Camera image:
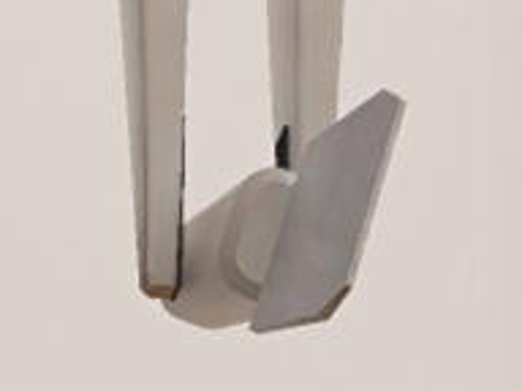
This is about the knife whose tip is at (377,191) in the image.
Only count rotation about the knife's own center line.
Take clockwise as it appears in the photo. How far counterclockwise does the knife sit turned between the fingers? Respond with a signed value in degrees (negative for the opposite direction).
-15
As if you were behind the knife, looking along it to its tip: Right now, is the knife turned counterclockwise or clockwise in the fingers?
counterclockwise
